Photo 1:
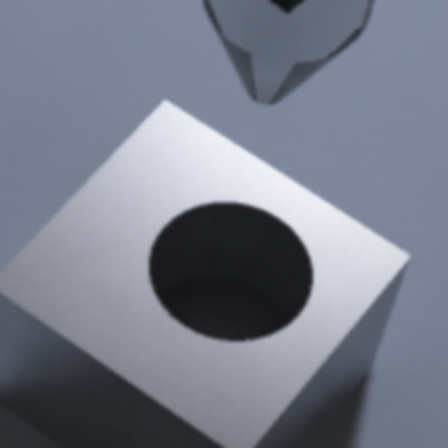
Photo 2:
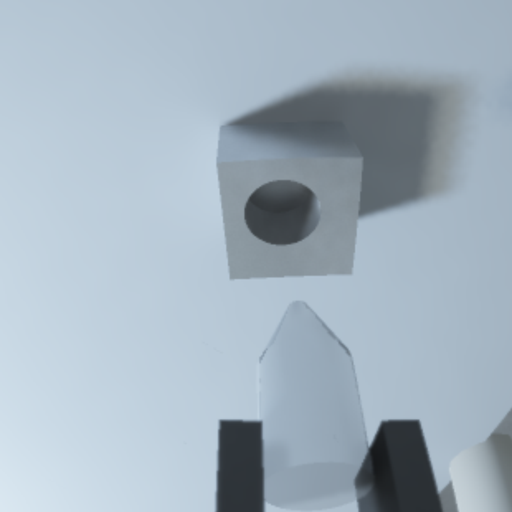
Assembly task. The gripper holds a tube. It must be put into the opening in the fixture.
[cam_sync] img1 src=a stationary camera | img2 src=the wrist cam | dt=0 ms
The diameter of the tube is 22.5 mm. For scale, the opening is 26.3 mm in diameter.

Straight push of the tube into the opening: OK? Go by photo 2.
Yes. It's lined up and straight, so push it straight in.
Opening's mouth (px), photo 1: x=231, y=270
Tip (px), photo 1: x=266, y=88
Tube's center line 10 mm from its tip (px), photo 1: x=276, y=43
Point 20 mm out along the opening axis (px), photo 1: x=246, y=198
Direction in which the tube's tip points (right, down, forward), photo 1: [-0.05, 0.54, 0.84]
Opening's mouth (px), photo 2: x=282, y=213
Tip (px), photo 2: x=298, y=308
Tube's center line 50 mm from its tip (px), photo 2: x=316, y=485
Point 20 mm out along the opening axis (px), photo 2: x=287, y=247
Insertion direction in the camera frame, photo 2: [0.03, -0.75, 0.66]
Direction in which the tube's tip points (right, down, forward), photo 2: [0.03, -0.75, 0.66]
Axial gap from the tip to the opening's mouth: 47.5 mm
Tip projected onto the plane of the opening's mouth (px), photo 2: x=284, y=214
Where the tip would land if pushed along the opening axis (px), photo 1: x=227, y=271
